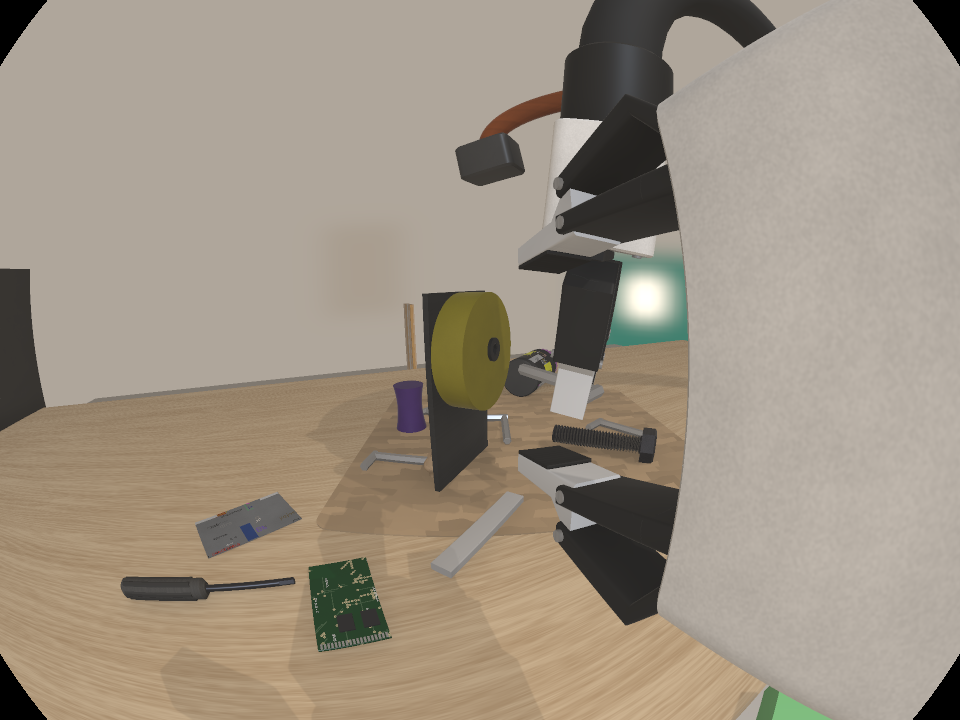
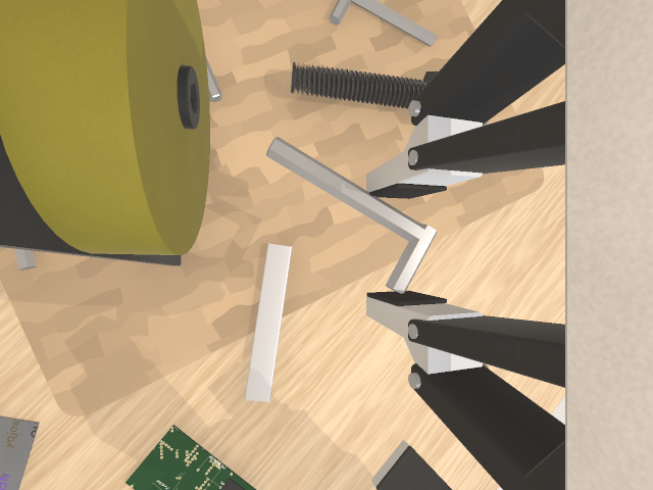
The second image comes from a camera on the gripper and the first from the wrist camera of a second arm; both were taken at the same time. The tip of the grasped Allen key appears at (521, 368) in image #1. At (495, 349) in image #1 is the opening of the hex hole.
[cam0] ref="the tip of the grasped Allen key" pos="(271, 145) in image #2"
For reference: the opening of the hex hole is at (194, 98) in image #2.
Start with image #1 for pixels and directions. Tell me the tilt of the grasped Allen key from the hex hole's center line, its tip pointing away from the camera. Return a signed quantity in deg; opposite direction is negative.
27
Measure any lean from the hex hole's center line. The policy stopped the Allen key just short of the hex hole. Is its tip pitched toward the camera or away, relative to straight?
Its tip is pitched away from the camera.
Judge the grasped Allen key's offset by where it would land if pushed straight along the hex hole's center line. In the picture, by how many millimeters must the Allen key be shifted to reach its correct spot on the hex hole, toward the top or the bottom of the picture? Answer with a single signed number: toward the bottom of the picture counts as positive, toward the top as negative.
-14.4 mm
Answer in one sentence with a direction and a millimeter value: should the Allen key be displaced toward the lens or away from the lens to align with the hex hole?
It should be displaced 7.3 mm away from the lens.
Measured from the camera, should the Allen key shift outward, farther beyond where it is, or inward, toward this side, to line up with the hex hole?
Outward
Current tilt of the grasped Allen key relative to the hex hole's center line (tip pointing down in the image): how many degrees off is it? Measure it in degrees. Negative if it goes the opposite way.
-9
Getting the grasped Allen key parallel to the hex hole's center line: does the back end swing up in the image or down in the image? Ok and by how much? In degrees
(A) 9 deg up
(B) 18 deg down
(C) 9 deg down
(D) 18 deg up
A
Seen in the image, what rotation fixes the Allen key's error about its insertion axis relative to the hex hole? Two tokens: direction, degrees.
clockwise 5
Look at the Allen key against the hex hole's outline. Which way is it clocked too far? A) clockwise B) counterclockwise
B
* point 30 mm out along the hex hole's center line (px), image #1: (529, 351)
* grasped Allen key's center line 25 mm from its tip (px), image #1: (544, 376)
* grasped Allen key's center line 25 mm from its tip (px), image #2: (326, 179)
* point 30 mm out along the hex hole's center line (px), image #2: (281, 105)
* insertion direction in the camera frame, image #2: [-0.99, -0.02, -0.15]
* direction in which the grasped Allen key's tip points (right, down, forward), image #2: [-0.86, -0.49, -0.14]
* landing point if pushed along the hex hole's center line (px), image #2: (200, 141)
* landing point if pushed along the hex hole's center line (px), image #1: (491, 366)
